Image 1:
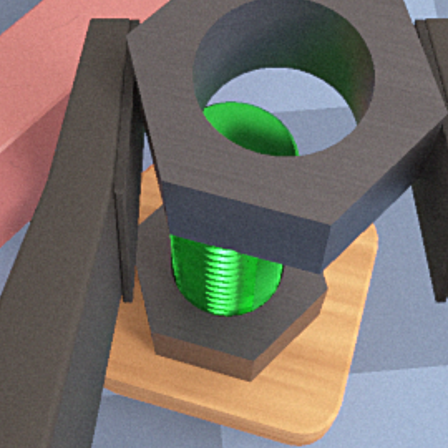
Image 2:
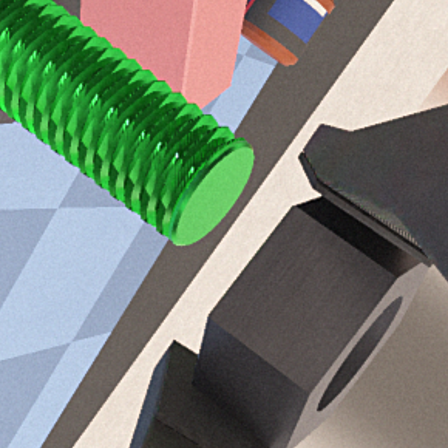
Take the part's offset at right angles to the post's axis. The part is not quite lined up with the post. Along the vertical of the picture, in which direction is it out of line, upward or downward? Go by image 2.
Downward
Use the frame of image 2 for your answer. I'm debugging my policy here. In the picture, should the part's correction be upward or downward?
Upward
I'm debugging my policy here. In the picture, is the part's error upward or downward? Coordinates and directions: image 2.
Downward
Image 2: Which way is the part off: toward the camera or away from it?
Toward the camera, 2.9 mm.
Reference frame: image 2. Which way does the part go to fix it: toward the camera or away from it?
Away from the camera, 2.9 mm.
